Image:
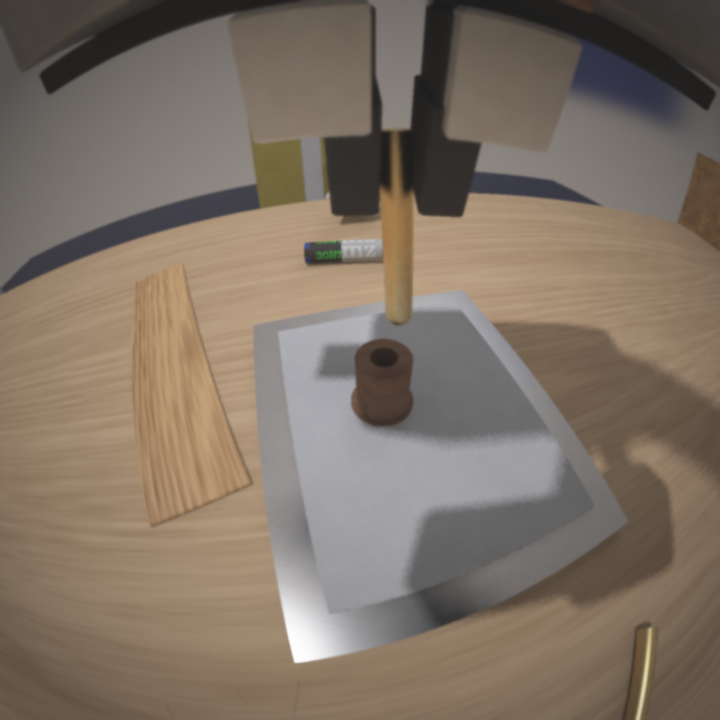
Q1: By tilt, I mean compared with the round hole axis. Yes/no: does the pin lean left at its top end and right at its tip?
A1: yes

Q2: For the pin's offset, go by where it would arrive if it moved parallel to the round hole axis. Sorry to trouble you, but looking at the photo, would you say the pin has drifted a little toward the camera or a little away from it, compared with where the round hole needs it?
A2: away

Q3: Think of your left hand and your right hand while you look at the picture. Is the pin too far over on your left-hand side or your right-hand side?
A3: It's too far over on the right-hand side.

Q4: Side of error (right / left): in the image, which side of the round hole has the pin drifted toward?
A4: Right
